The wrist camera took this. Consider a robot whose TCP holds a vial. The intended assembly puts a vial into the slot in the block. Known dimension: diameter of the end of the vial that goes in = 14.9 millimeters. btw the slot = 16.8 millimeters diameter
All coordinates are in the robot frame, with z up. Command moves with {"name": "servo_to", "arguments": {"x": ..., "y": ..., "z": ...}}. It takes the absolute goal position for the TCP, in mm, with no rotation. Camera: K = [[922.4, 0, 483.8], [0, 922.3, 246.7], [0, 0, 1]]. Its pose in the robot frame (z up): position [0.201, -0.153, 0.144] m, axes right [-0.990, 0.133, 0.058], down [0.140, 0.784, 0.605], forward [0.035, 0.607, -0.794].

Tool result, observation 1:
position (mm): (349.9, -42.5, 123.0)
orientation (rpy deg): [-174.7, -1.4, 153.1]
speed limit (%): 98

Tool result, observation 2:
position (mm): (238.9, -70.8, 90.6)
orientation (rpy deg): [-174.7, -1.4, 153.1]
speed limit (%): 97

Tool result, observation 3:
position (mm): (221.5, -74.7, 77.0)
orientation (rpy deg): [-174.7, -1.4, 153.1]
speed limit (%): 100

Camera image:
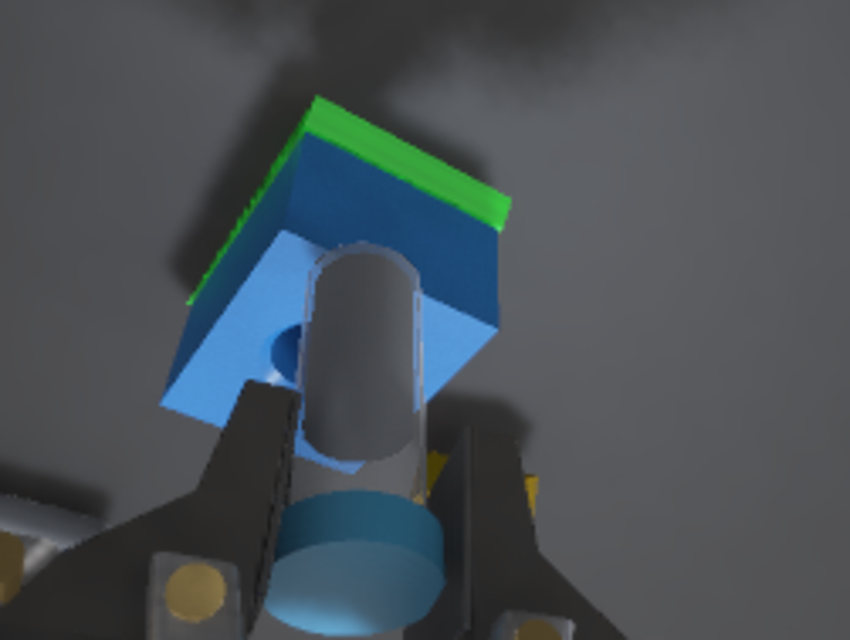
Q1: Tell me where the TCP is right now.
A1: (221.5, -74.7, 77.0)
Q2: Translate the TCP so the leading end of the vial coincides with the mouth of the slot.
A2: {"name": "servo_to", "arguments": {"x": 232.5, "y": -53.9, "z": 70.0}}
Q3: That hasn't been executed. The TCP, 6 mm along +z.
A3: {"name": "servo_to", "arguments": {"x": 221.5, "y": -74.7, "z": 83.0}}
